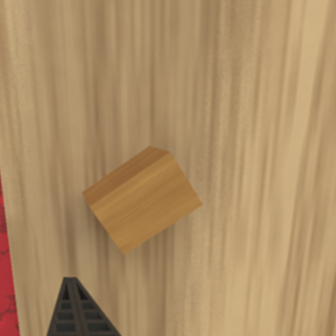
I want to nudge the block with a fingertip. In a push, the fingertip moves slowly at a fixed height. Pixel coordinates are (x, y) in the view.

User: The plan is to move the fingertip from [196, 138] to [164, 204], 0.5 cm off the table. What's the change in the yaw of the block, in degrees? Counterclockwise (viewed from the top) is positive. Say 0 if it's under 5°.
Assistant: -36
